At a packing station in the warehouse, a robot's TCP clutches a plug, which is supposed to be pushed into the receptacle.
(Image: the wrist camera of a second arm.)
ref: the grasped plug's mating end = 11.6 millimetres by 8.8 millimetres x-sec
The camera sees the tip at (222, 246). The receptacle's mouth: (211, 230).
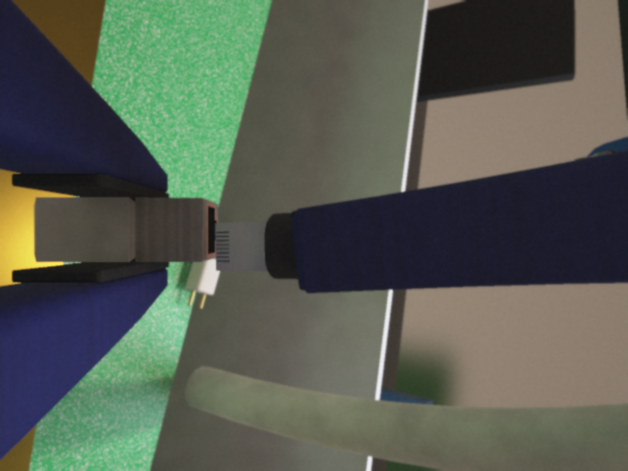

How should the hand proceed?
Swing the plug's back end 21 degrees to the far side, pivoting on its tip. Move the plug 0.0041 m toward the top of the picture and 0.0027 m to the far side. Then slide it straight in.
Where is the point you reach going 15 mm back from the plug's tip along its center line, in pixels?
(276, 245)
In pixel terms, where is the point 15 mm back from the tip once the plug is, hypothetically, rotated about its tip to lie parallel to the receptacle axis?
(282, 246)
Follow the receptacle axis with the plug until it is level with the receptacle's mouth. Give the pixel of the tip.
(208, 246)
